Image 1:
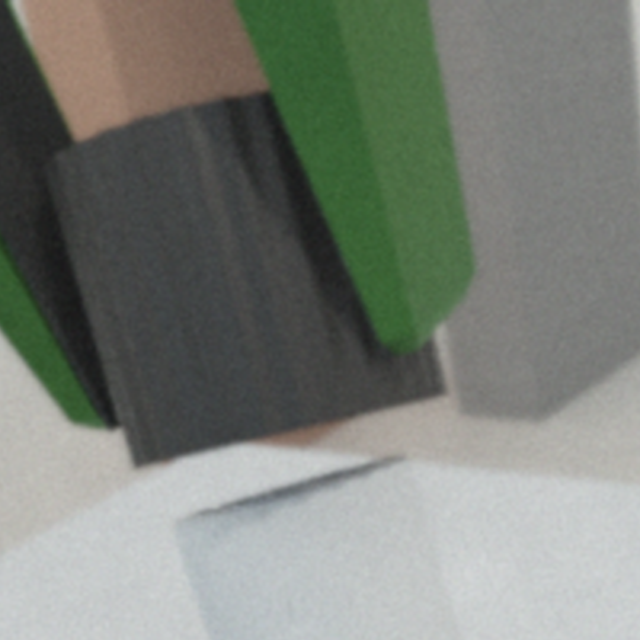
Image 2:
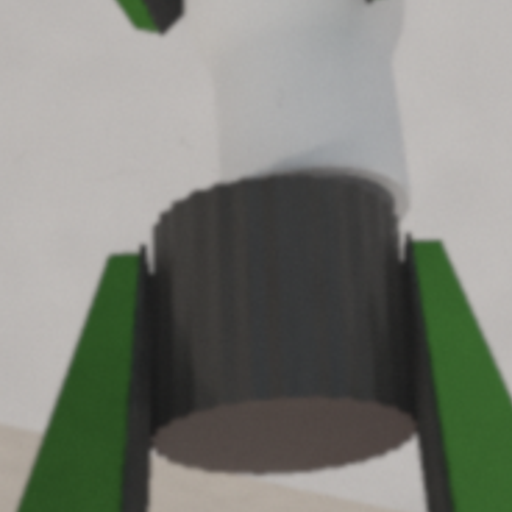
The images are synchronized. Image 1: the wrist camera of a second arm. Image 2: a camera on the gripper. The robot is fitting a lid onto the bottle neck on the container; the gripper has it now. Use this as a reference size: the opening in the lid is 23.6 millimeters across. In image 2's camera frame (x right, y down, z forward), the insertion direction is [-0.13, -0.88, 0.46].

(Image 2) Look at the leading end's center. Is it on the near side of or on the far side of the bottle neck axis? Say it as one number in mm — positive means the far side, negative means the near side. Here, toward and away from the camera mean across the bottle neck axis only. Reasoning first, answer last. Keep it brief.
Image 2: leading end at x=277, y=233, bottle neck at x=318, y=213
Image 1: leading end at x=293, y=432, bottle neck at x=289, y=487
Let g be the gap along the axis, d the offset away from image 2's camera, and s the offset to the right in image 2
s ≈ -4.9 mm
In image 2 it looks 1.8 mm out along the axis: 0.88 g + 0.47 d + 0.01 s = 1.8
In image 1 it looks 1.7 mm across the axis (right is positive): 0.53 d - 0.85 s = 1.7
Solving: g = 4.6 mm, d = -4.7 mm
So: -4.7
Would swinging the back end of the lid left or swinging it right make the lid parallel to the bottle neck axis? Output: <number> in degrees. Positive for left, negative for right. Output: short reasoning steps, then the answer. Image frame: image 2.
Leading end at x=277, y=233
20 mm back along its center line: x=284, y=406
If it were straight, that would be at x=292, y=404
The difference has a component of 8.2 px left
At about 9.69 px/mm, that's 8.2 / 9.69 = 0.8 mm
Its back end leans asin(0.8 / 20) = 2° that way, so its leading end points right
So: -2
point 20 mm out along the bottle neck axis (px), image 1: x=217, y=261
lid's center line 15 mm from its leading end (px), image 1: x=244, y=249
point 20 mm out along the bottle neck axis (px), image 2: x=335, y=373
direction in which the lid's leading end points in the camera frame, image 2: [-0.09, -0.89, 0.44]
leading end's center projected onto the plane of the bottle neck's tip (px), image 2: x=274, y=198
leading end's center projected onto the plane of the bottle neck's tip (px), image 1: x=309, y=483
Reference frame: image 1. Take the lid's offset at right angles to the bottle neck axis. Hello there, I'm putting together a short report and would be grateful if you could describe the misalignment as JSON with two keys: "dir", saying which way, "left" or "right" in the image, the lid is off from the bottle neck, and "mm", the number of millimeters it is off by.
{"dir": "right", "mm": 1.8}
